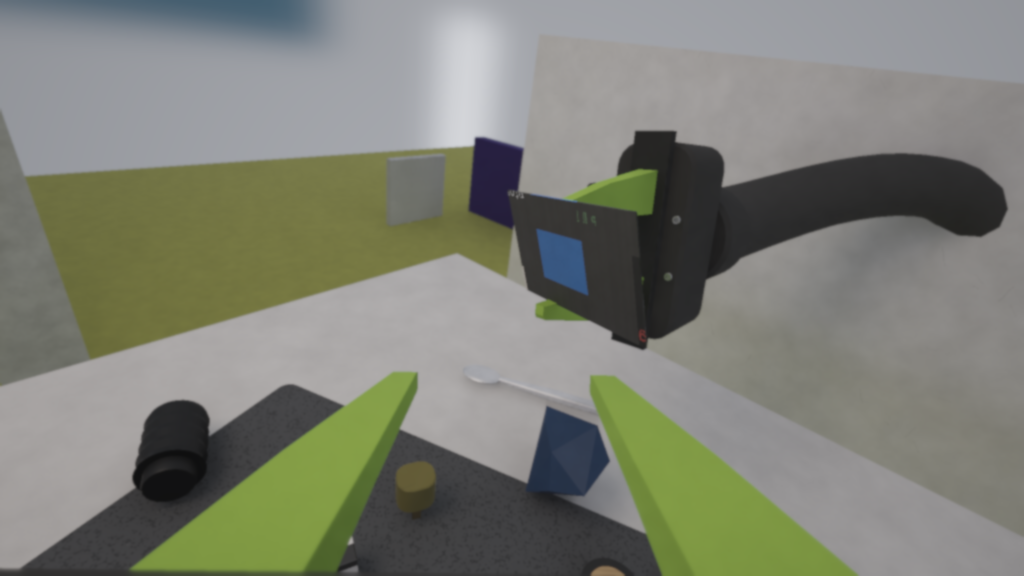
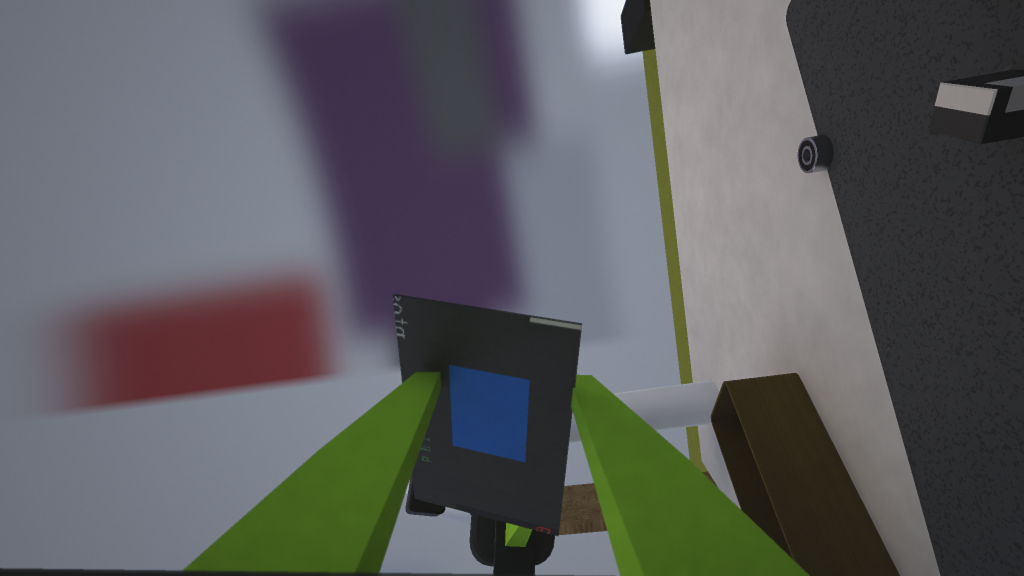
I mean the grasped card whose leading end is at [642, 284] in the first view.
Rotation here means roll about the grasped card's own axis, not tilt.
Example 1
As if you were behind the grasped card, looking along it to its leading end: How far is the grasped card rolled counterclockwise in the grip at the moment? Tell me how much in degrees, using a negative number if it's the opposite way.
-15

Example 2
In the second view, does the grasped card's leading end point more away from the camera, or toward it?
away

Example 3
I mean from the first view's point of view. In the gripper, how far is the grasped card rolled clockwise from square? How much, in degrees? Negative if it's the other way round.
-15

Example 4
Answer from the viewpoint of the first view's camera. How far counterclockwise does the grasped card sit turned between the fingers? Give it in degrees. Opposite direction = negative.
15

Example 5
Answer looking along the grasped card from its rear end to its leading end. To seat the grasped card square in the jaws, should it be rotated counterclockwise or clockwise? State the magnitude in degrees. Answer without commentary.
15 degrees counterclockwise
